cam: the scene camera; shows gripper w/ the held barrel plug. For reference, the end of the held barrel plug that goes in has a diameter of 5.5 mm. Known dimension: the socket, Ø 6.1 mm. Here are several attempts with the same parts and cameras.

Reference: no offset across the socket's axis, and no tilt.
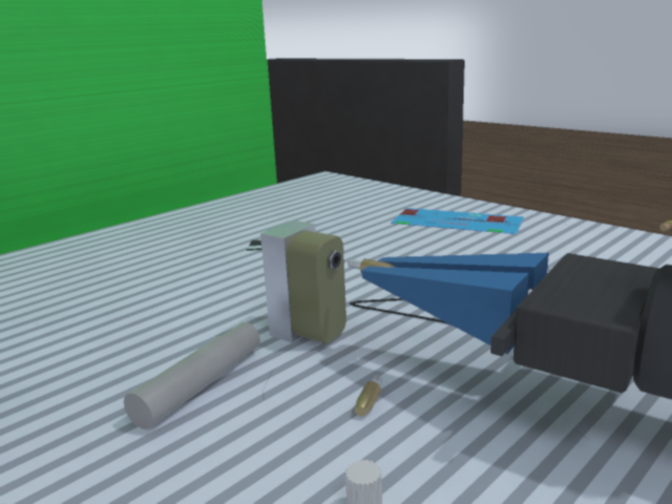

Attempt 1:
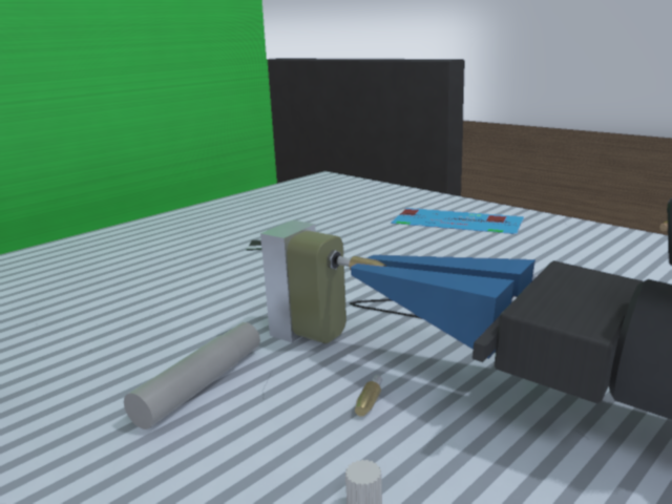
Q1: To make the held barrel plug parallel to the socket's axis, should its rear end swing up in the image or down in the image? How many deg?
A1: 0.1 degrees down
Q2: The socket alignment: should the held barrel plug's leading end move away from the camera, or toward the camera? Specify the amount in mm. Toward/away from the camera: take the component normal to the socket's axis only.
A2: 0.1 mm away
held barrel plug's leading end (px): [338, 260]
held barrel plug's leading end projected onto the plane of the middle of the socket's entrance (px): [336, 259]
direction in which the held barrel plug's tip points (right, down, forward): [-0.83, -0.16, 0.54]

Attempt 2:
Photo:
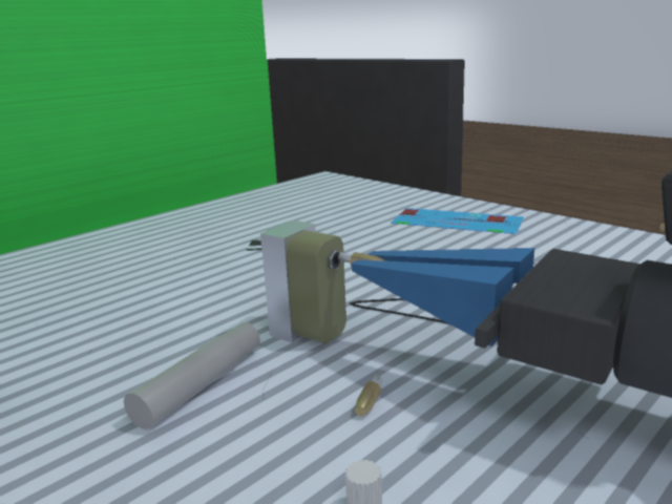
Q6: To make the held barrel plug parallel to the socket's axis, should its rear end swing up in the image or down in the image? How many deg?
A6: 0.4 degrees up
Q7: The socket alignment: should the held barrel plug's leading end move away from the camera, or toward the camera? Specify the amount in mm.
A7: 1.6 mm toward
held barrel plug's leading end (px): [340, 256]
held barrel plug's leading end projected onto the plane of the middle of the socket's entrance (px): [338, 256]
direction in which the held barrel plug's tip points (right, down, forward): [-0.81, -0.17, 0.56]

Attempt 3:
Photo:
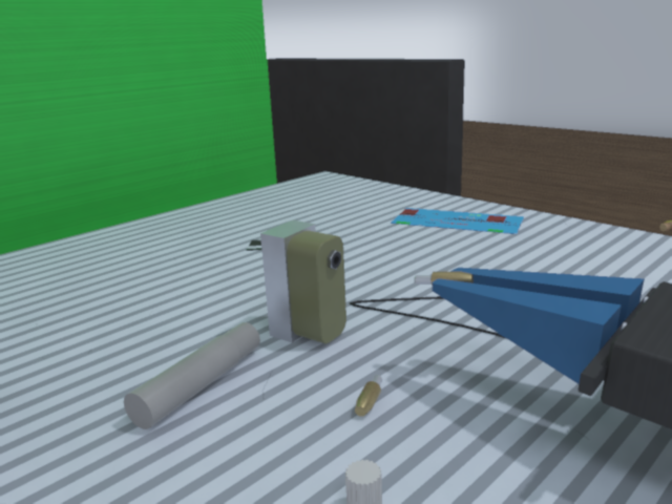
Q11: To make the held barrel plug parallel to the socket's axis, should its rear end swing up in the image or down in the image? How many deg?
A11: 12.1 degrees down
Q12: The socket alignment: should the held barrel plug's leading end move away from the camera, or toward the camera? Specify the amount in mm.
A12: 0.8 mm toward
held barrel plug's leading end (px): [414, 279]
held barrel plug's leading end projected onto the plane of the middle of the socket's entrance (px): [336, 262]
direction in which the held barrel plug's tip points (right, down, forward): [-0.92, 0.02, 0.38]

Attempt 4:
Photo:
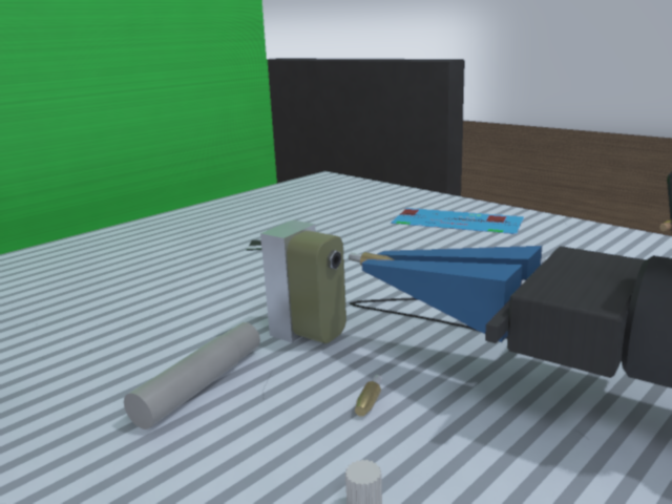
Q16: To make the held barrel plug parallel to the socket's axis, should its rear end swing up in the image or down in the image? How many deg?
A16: 0.0 degrees
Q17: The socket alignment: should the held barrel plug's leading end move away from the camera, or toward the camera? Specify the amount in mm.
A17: 10.0 mm toward
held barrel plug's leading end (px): [349, 256]
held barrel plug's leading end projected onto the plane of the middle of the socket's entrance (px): [345, 255]
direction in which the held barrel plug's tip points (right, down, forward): [-0.83, -0.17, 0.54]

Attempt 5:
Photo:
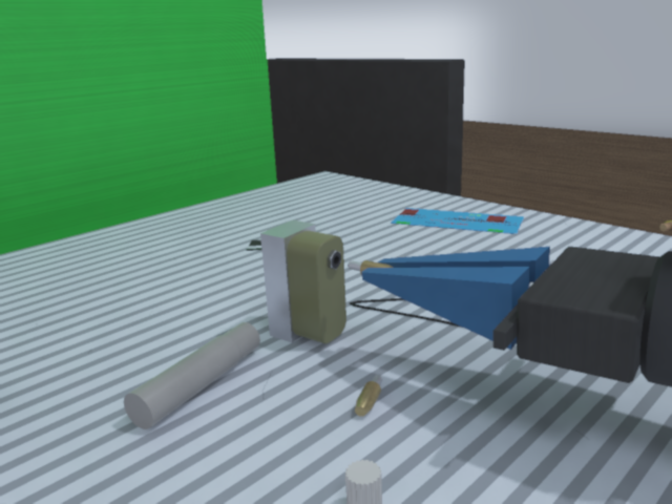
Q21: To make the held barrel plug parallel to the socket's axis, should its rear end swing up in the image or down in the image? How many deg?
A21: 0.0 degrees
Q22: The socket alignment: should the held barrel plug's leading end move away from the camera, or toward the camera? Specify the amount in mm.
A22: 2.5 mm away
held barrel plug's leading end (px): [349, 264]
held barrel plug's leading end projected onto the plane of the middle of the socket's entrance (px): [333, 261]
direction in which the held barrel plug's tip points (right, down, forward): [-0.83, -0.17, 0.54]

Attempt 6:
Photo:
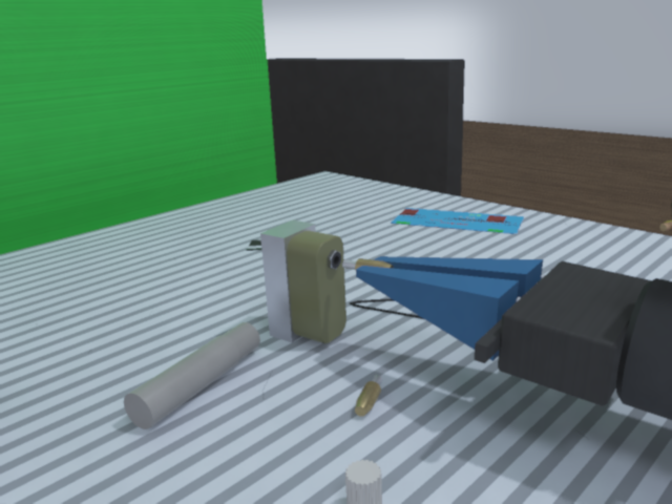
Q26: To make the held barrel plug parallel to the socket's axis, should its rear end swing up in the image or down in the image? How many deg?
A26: 3.8 degrees down
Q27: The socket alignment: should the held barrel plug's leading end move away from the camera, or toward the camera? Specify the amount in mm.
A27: 0.5 mm away
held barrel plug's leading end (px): [343, 263]
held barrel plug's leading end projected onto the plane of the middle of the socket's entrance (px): [335, 262]
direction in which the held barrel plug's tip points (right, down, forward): [-0.86, -0.11, 0.51]

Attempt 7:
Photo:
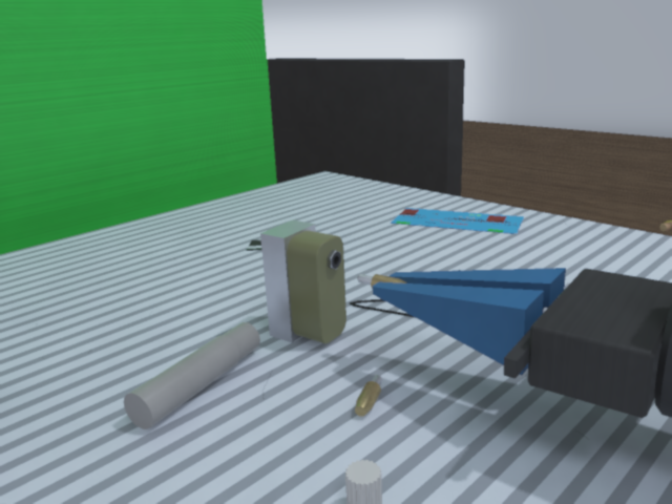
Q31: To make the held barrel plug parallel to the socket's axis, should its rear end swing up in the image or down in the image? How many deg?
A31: 0.3 degrees up
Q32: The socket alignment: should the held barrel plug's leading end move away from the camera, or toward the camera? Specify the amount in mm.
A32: 3.0 mm away
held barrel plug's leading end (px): [359, 278]
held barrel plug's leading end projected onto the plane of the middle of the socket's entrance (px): [331, 271]
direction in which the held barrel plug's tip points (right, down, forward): [-0.85, -0.18, 0.50]
